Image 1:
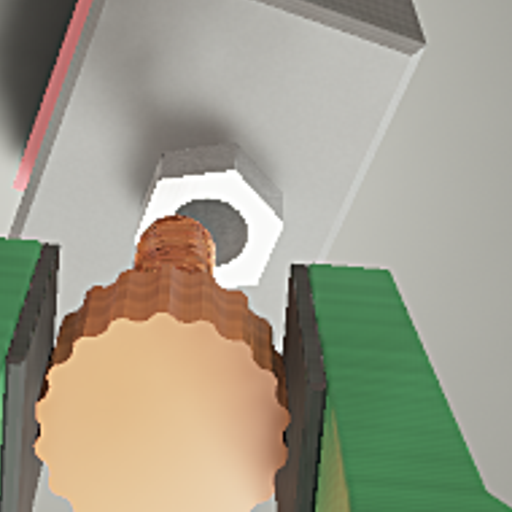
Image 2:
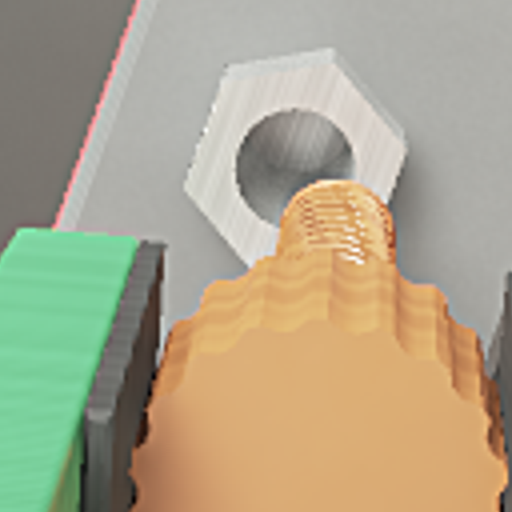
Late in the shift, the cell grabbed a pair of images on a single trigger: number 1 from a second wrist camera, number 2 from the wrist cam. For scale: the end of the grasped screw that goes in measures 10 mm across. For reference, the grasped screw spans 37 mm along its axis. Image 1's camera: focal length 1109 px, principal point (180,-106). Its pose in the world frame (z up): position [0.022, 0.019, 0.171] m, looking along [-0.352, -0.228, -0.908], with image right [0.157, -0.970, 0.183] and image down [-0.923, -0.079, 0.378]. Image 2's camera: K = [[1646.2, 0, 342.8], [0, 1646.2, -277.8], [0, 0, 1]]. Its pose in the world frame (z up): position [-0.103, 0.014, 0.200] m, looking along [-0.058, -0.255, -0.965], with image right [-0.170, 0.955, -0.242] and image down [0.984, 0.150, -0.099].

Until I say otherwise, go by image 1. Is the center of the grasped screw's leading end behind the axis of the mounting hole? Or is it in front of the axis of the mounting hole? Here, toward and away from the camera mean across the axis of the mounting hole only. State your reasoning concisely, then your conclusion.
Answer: Image 1: tip at (175,249), mounting hole at (208,232)
Image 2: tip at (337,231), mounting hole at (295,169)
Let g be the gap along the axis, d the offset away from image 1's camera, and s the offset to the right in image 1
s ≈ -4.0 mm
In image 1 it looks 2.4 mm out along the axis: 0.57 g + 0.82 d + 0.02 s = 2.4
In image 2 it looks 4.8 mm out along the axis: 0.25 g - 0.97 d - 0.01 s = 4.8
Solving: g = 8.3 mm, d = -2.8 mm
Final answer: In front

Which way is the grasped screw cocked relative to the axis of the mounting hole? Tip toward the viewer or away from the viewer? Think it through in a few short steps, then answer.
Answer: If it were straight, the grasped screw would be seen about 35° from end-on
It's seen about 26° from end-on
Its rear end leans 35 - 26 = 9° toward the viewer, so its tip points away from the viewer
Final answer: Away

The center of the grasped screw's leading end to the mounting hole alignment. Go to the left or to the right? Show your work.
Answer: Tip at (175,249), mounting hole at (208,232)
Gap along the axis ≈ 8.3 mm
Pushed straight in, it lands at (180,211)
Its miss has a component of 30.1 px to the left
Scale that way ≈ 7.52 px/mm
Offset = 30.1 / 7.52 = 4.0 mm
Final answer: Right
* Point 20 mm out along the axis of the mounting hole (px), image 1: (200,334)
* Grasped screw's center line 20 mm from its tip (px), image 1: (168,335)
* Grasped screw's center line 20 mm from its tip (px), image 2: (328,356)
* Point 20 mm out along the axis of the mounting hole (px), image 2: (290,237)
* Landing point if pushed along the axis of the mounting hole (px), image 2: (337,203)

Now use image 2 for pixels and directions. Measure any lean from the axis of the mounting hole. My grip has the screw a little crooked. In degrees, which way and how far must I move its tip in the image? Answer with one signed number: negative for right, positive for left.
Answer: 2°

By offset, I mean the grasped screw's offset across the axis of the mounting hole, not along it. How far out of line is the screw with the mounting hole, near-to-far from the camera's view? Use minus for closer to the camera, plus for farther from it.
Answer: +3.0 mm

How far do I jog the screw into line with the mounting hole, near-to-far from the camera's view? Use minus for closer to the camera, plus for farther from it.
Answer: -3.0 mm
